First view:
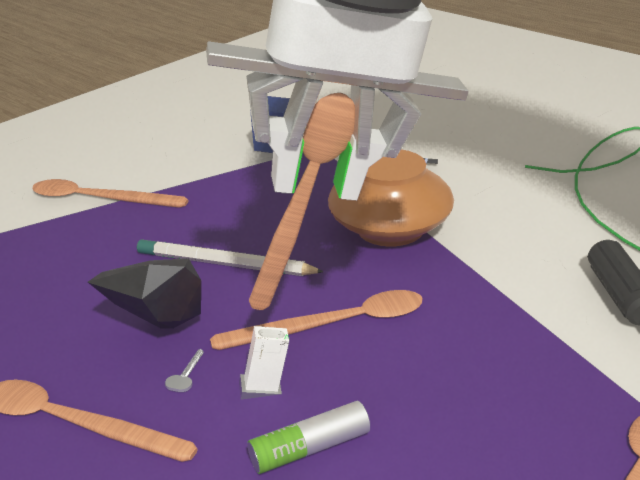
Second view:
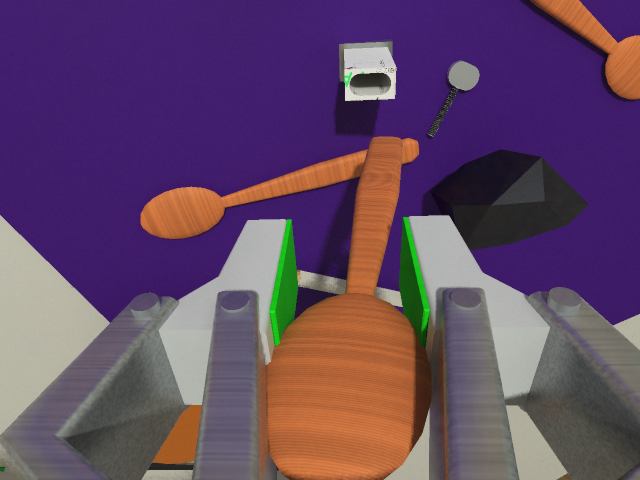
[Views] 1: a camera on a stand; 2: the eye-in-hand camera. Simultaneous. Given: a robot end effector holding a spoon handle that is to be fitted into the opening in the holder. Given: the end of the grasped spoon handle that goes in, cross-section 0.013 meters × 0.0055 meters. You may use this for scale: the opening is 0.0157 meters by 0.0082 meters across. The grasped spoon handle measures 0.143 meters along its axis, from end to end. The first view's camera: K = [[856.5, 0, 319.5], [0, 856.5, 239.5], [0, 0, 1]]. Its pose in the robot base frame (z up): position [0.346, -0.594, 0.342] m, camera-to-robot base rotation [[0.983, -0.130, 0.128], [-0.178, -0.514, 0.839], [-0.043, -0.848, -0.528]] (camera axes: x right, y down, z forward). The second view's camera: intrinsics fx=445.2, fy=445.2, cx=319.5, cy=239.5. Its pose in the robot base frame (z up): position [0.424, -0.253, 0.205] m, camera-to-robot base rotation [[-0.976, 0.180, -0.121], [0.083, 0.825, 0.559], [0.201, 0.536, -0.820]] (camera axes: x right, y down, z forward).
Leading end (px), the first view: [257, 307]
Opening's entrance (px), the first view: [271, 333]
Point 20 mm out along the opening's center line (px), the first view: [277, 305]
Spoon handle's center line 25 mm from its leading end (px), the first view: [270, 274]
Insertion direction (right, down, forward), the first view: [-0.19, 0.85, 0.49]
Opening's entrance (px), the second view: [370, 84]
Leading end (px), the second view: [386, 140]
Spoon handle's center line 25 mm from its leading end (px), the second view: [382, 162]
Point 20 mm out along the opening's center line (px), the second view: [373, 100]
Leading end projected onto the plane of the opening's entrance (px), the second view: [386, 138]
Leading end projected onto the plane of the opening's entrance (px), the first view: [256, 310]

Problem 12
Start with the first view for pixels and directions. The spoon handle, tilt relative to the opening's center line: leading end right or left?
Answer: Left

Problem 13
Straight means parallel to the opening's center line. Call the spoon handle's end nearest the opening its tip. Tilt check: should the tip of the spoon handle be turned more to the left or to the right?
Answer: right

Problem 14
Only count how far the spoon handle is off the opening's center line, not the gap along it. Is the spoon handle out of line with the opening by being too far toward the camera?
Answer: No

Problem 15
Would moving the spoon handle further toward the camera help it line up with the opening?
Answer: Yes

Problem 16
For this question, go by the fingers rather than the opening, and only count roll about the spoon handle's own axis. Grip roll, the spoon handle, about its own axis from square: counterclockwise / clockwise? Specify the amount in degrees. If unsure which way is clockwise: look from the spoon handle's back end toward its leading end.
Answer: 0.3° clockwise

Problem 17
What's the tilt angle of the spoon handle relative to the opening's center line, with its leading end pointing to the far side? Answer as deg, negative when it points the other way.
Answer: 1.8

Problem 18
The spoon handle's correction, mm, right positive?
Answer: 11.1 mm

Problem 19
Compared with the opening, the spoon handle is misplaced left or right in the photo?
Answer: Left

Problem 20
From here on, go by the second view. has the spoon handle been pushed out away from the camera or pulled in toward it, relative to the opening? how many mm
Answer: pushed out away from the camera, 22.6 mm

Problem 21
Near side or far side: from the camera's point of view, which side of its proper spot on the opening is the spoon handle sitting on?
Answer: Far side
